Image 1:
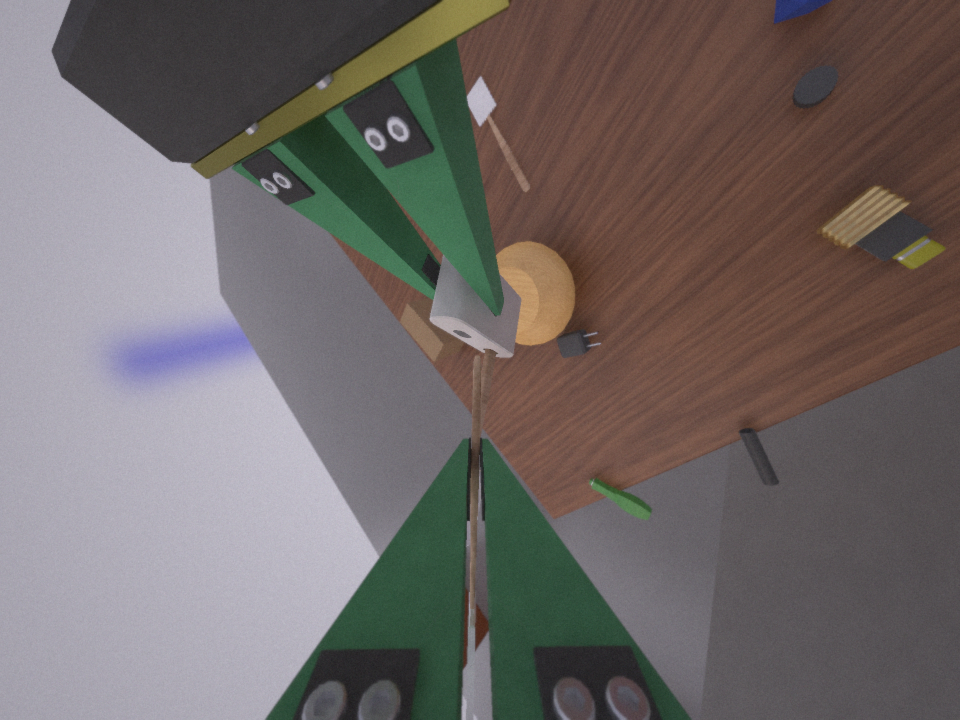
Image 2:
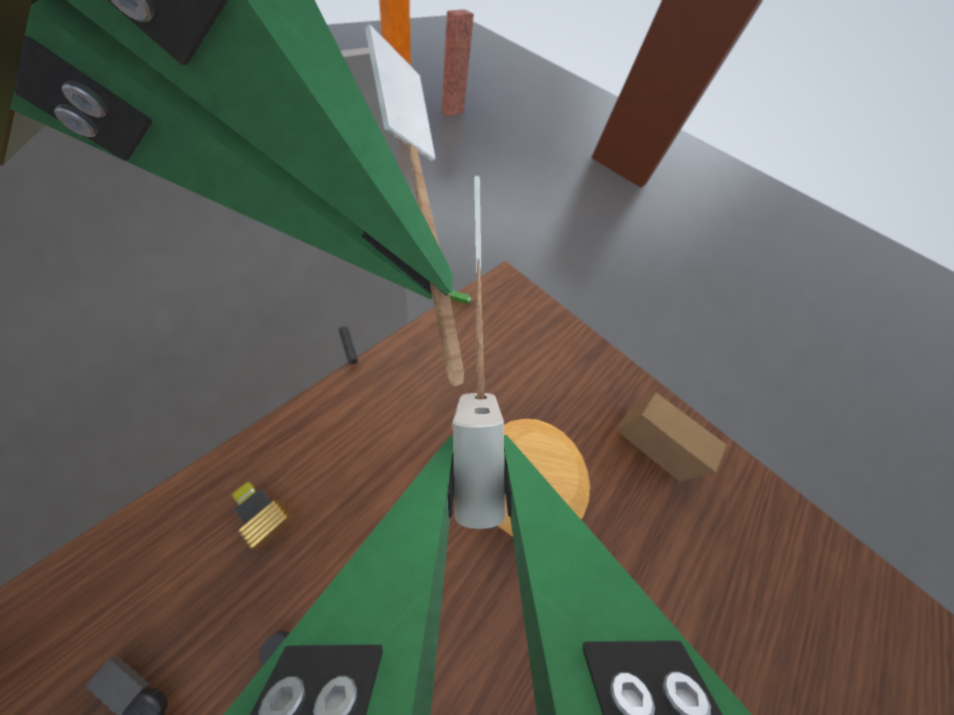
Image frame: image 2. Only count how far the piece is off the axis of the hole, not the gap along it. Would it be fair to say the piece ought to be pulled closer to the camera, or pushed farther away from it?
pulled
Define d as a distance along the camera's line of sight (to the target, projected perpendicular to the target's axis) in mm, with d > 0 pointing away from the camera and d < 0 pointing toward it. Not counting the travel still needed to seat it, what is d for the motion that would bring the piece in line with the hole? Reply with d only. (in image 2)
-2.2
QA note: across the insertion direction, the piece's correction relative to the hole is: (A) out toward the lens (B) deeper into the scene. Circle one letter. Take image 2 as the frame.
A
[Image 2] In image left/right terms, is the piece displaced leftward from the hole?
Yes
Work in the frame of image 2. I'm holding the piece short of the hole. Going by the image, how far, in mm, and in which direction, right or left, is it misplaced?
10.1 mm, left
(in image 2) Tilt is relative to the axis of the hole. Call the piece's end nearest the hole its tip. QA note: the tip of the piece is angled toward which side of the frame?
Right
